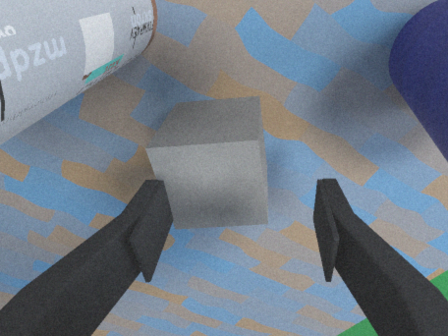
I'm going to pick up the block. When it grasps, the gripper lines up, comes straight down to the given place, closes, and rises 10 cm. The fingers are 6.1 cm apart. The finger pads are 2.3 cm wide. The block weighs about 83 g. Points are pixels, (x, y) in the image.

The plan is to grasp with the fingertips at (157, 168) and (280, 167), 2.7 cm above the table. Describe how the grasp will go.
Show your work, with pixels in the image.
Way in: clear.
The fingers overlap it by 1.5 cm from their tips.
Width at the pads: 4.6 cm
Once gripped, the pads press on it head-on.
Weight: about 83 g
Center of mass: (219, 159), 0.1 cm horizontally from the middle of where it's gripped
The pads can hold that.
Answer: It's held firmly, and lifts cleanly.
